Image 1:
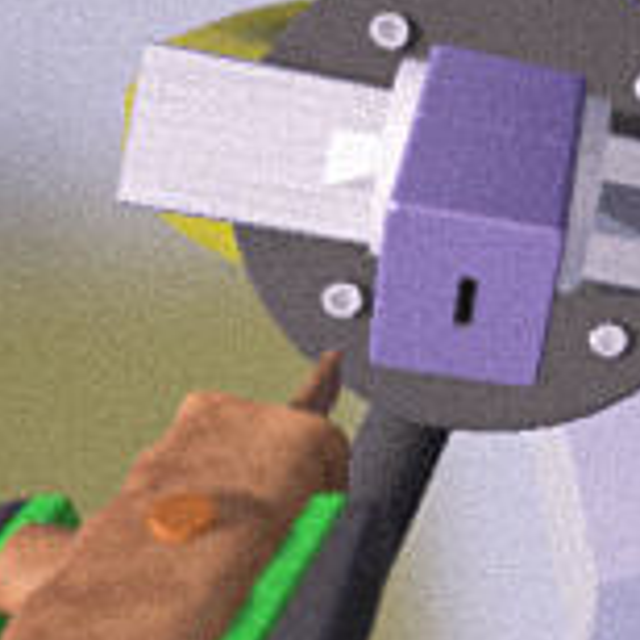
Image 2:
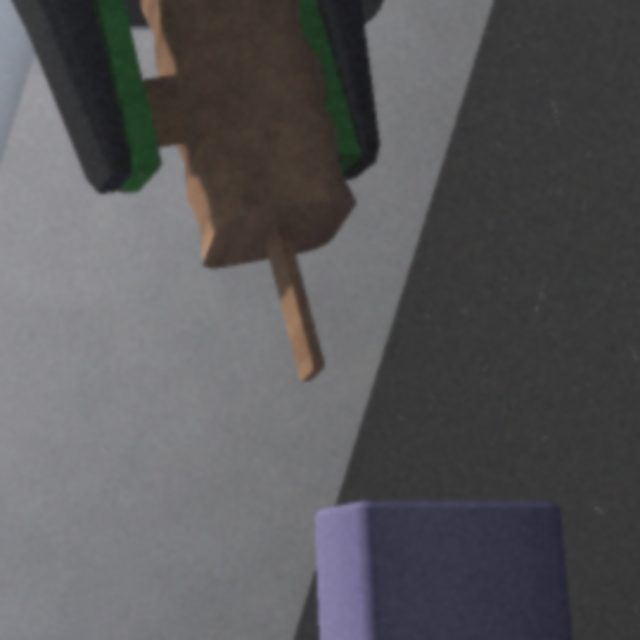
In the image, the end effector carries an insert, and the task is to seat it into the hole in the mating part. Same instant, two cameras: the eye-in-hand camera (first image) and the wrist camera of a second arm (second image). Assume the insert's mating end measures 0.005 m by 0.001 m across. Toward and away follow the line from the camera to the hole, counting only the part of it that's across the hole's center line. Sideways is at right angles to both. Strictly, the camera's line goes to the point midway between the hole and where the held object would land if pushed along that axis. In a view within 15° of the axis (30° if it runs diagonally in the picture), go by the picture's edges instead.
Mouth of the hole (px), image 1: [465, 302]
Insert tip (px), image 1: [334, 374]
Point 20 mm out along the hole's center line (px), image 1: [427, 484]
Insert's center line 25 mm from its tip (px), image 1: [163, 621]
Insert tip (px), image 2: [313, 374]
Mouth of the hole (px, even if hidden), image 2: [425, 506]
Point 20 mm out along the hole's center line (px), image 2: [408, 243]
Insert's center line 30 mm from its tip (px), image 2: [221, 25]
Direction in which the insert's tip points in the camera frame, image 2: [0.20, 0.93, -0.30]
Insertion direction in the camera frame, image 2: [0.00, 0.97, -0.24]
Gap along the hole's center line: 9.6 mm
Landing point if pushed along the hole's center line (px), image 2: [318, 506]
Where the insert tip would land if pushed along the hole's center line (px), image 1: [359, 291]
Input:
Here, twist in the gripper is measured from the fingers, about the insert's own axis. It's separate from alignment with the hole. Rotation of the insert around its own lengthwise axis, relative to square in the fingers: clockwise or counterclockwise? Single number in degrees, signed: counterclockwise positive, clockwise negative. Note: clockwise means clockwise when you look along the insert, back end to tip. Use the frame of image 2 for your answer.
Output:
-17.9
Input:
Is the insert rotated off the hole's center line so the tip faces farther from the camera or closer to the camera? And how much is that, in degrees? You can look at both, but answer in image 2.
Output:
Closer, 1.0 deg
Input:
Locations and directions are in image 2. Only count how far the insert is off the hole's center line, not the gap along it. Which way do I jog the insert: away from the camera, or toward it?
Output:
away
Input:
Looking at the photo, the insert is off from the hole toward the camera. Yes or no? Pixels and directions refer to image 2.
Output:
Yes
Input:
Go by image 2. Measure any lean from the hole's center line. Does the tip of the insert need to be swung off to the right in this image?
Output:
No.
